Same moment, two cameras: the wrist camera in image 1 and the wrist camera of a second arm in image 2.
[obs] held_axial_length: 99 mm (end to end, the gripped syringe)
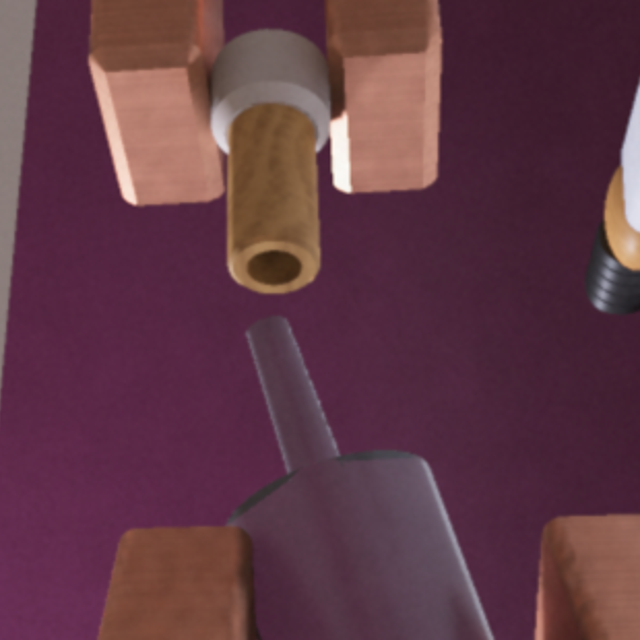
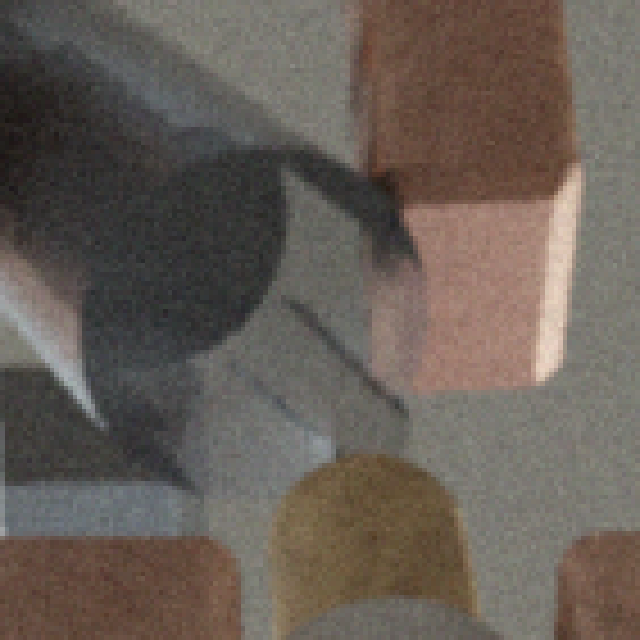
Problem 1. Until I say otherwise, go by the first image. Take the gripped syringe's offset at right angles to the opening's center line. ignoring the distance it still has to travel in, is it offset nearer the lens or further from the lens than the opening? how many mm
nearer the lens, 1.4 mm

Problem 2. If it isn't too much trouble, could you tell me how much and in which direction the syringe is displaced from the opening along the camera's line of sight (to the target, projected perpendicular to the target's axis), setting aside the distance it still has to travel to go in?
1.4 mm toward the camera

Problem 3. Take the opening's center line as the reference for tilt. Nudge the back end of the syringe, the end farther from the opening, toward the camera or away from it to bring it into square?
Toward the camera

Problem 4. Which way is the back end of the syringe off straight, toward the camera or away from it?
Away from the camera, by 5°.

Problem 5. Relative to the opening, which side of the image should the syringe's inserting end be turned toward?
Right

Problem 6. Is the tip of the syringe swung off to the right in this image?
No.

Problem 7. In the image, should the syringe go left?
No
